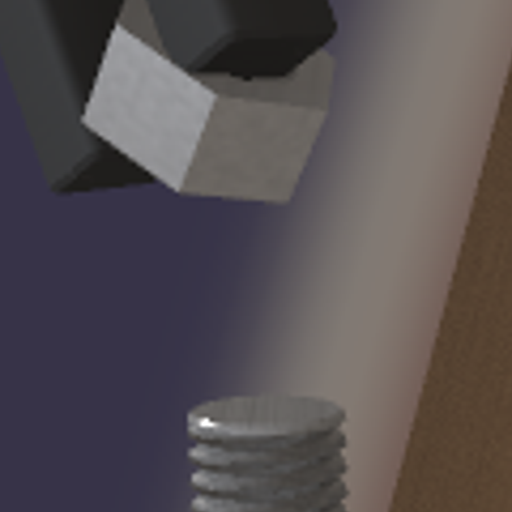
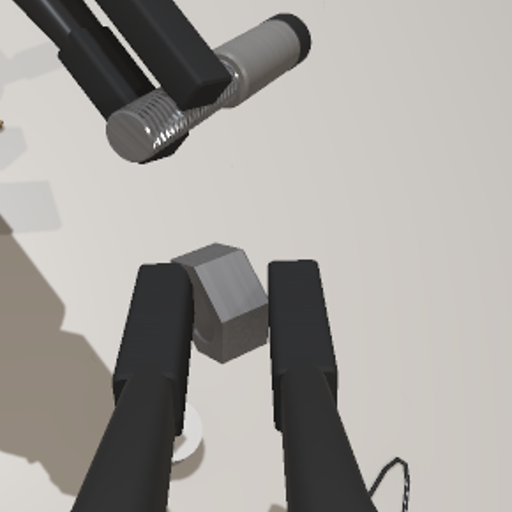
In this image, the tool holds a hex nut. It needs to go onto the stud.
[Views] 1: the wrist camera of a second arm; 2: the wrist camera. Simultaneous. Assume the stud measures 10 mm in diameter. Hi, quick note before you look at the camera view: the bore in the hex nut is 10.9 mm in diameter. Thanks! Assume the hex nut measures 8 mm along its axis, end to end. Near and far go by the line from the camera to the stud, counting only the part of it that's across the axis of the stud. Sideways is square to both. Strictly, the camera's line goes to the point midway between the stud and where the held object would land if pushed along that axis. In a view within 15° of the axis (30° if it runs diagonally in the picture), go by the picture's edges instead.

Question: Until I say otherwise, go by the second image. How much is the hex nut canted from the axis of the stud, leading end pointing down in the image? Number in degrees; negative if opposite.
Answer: +20
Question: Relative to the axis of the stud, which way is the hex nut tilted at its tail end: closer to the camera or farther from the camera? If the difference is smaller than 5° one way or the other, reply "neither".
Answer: Farther
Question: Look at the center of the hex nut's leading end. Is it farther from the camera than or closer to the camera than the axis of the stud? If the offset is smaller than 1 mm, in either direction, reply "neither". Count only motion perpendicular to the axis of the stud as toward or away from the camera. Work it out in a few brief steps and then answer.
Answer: The second image: leading end at [242, 291], stud at [128, 137]
The first image: leading end at [193, 138], stud at [266, 409]
Let g be the gap along the axis, d the offset away from the second image's camera, and s the offset downward in the second image
s ≈ 31.8 mm
In the second image it looks -1.7 mm out along the axis: 0.66 g + 0.74 d - 0.13 s = -1.7
In the first image it looks 20.8 mm out along the axis: 0.98 g - 0.03 d + 0.2 s = 20.8
Solving: g = 14.4 mm, d = -9.6 mm
Final answer: Closer
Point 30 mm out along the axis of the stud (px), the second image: [10, 210]
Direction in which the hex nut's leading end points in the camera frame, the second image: [0.81, -0.34, 0.48]
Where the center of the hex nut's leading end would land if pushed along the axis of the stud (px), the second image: [279, 249]
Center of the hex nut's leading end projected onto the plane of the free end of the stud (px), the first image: [201, 326]
